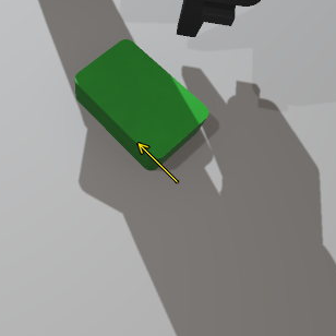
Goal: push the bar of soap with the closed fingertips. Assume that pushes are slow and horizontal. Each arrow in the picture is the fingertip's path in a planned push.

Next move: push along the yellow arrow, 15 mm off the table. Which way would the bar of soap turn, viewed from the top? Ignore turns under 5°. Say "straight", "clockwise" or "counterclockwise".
clockwise
